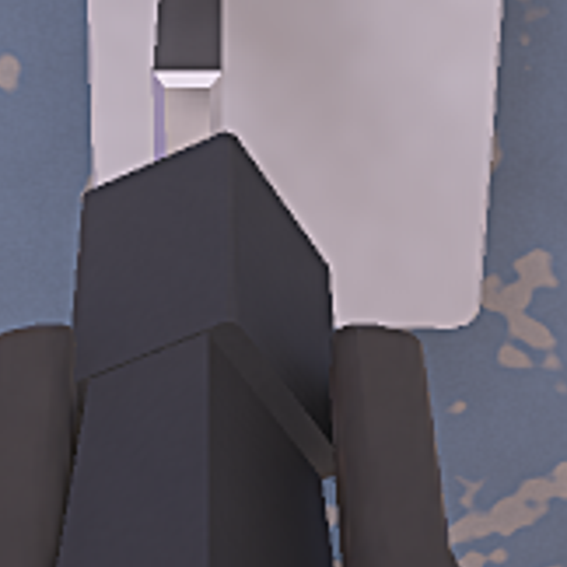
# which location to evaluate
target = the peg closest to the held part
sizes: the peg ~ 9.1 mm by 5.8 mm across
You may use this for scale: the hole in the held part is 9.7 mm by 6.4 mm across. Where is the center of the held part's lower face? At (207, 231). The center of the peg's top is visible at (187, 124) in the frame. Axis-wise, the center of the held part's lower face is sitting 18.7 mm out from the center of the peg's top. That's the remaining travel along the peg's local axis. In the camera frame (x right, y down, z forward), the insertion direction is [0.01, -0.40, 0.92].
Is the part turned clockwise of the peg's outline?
No.

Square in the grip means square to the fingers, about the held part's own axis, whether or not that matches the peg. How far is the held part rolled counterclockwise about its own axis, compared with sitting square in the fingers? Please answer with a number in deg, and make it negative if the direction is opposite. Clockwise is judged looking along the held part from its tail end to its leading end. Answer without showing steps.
+29

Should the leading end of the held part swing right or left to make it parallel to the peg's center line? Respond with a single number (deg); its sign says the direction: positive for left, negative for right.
-1

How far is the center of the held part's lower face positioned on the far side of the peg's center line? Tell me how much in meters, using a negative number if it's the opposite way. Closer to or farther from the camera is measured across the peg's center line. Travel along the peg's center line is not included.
-0.002

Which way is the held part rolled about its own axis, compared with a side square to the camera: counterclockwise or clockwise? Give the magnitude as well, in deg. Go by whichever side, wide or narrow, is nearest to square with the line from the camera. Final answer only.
Counterclockwise, 29 degrees

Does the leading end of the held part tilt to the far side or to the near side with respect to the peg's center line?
Near side

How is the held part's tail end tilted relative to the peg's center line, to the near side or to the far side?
Far side

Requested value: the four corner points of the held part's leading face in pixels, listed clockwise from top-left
(77, 192), (230, 125), (333, 270), (186, 330)

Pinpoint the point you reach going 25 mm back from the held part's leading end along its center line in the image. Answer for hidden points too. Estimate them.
(208, 507)

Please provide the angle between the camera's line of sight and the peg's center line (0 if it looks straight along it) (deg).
30 degrees

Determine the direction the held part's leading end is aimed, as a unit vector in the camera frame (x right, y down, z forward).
[0.00, -0.54, 0.84]

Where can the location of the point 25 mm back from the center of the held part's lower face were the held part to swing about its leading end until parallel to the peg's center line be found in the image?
(203, 459)

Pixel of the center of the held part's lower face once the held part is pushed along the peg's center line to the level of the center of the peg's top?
(209, 107)

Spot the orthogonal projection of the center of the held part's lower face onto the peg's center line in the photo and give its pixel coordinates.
(182, 250)
